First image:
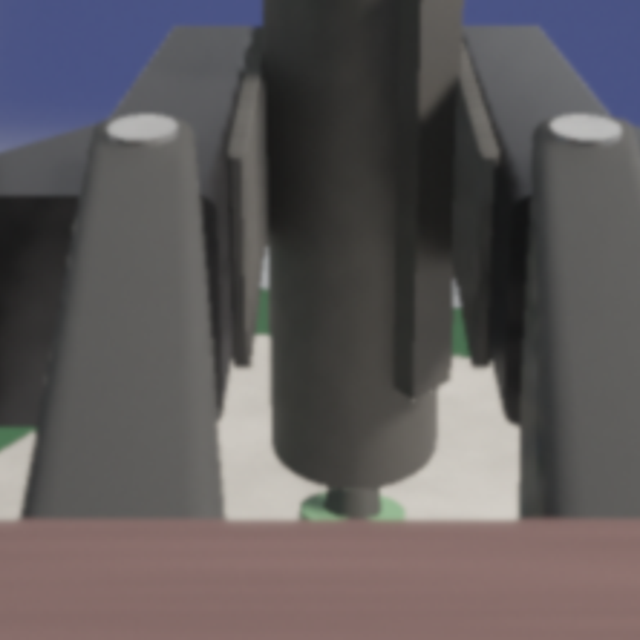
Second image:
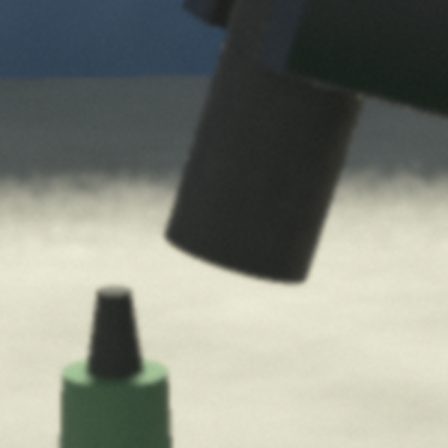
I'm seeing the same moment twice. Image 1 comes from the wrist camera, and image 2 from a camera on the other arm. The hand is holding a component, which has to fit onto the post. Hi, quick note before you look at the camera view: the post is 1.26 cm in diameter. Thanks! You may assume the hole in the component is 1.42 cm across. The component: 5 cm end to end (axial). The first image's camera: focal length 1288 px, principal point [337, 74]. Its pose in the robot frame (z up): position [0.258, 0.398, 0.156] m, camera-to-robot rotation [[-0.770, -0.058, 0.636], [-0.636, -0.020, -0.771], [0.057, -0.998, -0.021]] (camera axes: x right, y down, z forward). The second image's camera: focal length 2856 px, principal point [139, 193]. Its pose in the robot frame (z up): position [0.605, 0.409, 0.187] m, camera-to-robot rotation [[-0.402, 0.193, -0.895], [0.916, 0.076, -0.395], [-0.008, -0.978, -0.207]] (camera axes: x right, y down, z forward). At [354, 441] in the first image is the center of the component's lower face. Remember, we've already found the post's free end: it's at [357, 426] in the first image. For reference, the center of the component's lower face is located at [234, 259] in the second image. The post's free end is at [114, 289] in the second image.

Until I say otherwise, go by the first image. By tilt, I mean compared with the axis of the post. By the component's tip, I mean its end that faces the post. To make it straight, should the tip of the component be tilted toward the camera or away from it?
The tip should be tilted 17° toward the camera.
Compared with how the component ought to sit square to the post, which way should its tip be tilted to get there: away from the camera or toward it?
Toward it
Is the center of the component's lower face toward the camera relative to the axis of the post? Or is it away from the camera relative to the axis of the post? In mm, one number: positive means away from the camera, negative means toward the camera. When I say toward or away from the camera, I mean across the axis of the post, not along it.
-13.0
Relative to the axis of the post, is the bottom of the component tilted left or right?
right
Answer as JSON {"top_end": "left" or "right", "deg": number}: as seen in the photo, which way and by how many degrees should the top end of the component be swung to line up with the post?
{"top_end": "right", "deg": 3}
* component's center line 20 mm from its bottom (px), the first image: [354, 254]
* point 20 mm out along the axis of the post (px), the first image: [368, 240]
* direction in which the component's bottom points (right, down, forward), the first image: [0.00, 0.95, 0.31]
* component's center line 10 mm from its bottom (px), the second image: [262, 170]
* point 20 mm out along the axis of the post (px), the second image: [112, 101]
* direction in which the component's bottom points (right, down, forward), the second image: [-0.29, 0.94, 0.17]
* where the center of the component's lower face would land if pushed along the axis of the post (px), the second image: [234, 282]
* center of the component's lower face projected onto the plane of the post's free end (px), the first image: [352, 466]
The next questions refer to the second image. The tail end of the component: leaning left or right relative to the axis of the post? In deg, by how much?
17° right
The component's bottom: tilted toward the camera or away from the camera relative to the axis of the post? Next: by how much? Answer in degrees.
2° toward
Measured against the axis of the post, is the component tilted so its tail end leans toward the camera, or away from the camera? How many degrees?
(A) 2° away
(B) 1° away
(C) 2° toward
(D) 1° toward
A
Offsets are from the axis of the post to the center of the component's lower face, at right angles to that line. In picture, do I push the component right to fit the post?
No
